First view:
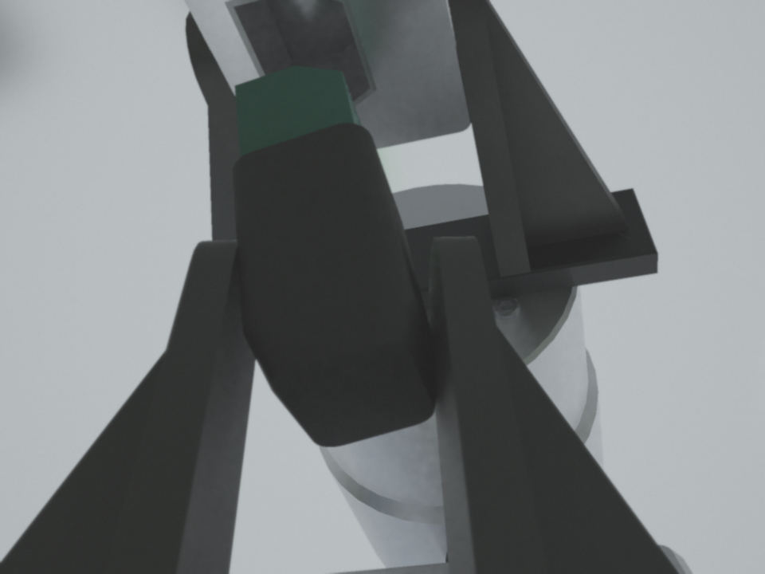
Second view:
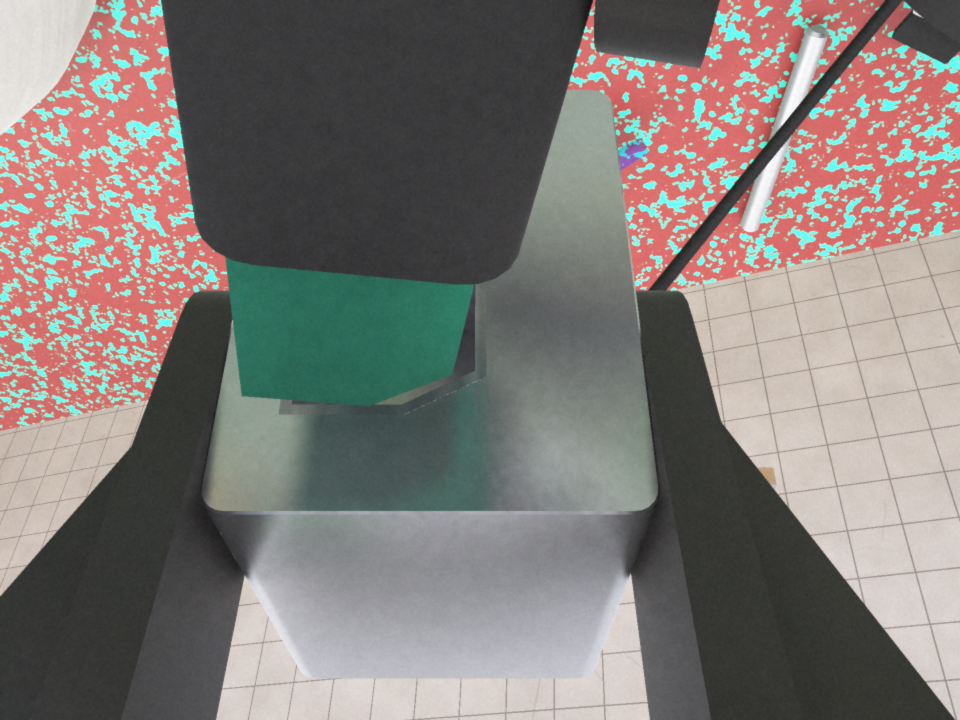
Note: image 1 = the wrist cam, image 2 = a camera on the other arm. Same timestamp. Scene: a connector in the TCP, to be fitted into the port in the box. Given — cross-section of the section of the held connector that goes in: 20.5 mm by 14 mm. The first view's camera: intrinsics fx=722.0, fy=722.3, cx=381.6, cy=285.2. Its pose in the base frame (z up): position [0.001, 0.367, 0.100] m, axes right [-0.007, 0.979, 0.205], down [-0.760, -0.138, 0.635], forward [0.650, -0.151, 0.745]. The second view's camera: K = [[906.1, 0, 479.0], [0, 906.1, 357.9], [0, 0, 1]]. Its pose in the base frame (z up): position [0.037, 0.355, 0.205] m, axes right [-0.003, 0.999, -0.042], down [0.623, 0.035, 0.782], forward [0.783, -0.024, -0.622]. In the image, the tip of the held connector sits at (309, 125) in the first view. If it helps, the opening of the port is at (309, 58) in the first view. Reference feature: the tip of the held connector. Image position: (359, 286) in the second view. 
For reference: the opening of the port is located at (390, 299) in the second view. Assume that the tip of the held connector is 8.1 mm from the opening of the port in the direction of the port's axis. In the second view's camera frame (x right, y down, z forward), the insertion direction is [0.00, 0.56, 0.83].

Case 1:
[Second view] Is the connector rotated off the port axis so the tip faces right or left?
Left

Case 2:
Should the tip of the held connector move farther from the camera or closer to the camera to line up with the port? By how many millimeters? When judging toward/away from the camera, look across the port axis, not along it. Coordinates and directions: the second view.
4.8 mm farther

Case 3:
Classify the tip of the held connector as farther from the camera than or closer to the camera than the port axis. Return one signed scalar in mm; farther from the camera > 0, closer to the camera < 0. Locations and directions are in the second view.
-4.8

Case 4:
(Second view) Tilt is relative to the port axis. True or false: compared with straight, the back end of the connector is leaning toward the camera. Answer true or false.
true

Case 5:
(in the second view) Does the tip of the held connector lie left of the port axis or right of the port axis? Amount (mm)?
2.3 mm left

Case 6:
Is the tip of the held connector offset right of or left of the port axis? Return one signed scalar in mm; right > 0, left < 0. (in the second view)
-2.3

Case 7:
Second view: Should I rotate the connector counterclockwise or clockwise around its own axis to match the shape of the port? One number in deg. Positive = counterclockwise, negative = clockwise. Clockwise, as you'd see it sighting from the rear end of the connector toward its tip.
0
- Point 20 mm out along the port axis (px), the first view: (303, 156)
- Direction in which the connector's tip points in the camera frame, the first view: [-0.17, -0.77, 0.61]
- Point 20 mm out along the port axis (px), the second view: (366, 111)
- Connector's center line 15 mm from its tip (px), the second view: (370, 131)
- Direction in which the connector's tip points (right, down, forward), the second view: [-0.15, 0.55, 0.82]
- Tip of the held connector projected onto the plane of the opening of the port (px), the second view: (370, 349)
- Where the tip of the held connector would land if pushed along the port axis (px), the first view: (311, 89)

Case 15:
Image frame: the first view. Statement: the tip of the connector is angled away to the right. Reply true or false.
false
